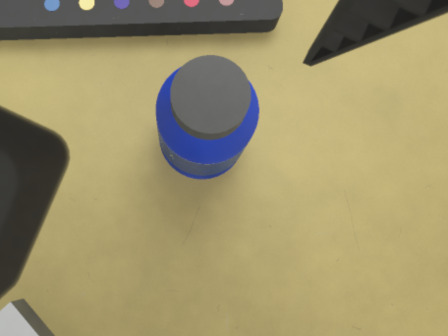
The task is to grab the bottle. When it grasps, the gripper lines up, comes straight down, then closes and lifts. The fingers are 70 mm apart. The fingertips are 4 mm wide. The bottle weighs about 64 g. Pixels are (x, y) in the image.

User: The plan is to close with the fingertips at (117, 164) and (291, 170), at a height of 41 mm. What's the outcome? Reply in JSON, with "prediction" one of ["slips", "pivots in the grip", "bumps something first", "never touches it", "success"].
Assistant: {"prediction": "slips"}
